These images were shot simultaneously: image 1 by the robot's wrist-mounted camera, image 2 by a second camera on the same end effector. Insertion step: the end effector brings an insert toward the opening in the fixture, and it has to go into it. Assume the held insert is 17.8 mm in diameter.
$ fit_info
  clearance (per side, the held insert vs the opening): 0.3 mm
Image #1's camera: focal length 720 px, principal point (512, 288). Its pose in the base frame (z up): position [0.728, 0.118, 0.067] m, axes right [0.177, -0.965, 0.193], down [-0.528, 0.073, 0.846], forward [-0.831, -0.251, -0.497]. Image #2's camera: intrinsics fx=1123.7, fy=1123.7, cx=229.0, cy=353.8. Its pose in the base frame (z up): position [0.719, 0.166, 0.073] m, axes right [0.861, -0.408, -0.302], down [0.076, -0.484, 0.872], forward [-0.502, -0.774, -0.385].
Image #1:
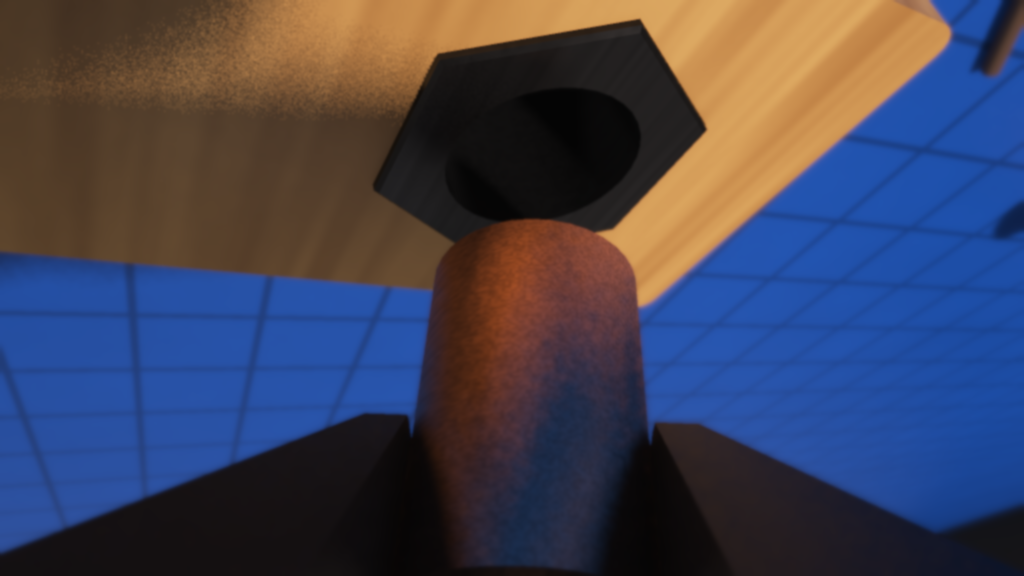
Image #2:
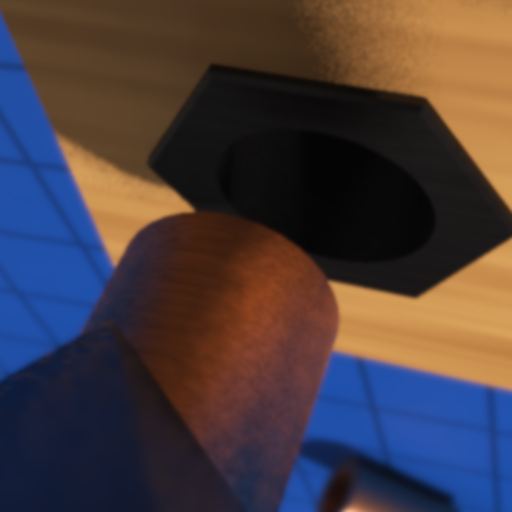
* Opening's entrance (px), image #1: (543, 163)
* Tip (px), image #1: (534, 290)
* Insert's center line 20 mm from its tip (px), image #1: (528, 509)
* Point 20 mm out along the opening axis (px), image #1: (598, 356)
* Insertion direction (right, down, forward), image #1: [-0.19, -0.85, 0.50]
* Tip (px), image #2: (228, 300)
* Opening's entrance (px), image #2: (324, 200)
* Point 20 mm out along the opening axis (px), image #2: (251, 420)
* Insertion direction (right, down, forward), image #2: [0.30, -0.87, 0.39]
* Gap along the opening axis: 11 mm
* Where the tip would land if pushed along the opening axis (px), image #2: (269, 182)
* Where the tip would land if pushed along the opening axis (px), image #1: (510, 191)
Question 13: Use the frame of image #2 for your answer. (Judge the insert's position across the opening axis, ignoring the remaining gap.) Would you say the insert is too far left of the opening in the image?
Yes
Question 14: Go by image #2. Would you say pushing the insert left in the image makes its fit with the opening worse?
Yes
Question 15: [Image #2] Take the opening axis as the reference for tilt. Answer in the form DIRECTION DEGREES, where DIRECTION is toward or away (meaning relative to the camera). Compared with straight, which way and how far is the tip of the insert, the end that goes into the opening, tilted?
away 16.2
